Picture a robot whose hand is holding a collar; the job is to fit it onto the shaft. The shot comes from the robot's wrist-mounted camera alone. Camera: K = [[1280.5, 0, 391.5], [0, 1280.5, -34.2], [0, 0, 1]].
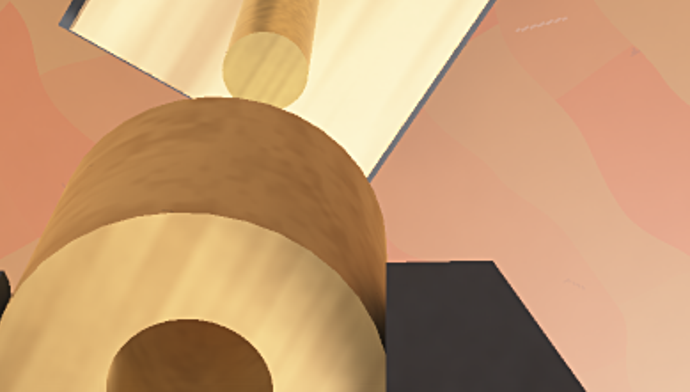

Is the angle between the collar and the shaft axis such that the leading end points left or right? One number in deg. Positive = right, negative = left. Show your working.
Leading end at (222, 247)
10 mm back along its center line: (202, 333)
If it were straight, that would be at (201, 335)
The difference has a component of 1.3 px right
At about 17.1 px/mm, that's 1.3 / 17.1 = 0.1 mm
Its back end leans asin(0.1 / 10) = 1° that way, so its leading end points left
=> -1

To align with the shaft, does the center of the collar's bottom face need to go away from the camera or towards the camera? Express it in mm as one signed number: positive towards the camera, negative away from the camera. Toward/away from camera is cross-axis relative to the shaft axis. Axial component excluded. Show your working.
Leading end at (222, 247), shaft at (265, 72)
Gap along the axis ≈ 28.4 mm
Pushed straight on, it lands at (261, 78)
Its miss has a component of 7.0 px away from the camera
Scale that way ≈ 10.58 px/mm
Offset = 7.0 / 10.58 = 0.7 mm
=> 0.7
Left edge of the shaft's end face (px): (223, 62)
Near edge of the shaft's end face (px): (274, 33)
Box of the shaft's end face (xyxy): [222, 32, 307, 111]
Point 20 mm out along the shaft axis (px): (240, 179)
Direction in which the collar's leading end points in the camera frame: [-0.01, -0.30, 0.95]
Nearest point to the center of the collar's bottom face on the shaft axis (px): (226, 238)
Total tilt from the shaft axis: 1°
